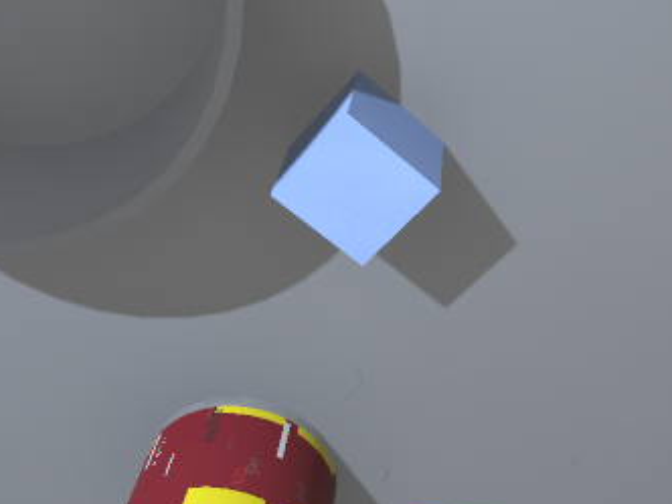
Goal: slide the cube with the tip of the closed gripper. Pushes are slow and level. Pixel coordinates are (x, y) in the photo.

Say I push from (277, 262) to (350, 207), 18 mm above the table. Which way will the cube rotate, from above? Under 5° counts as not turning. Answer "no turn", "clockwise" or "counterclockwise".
counterclockwise
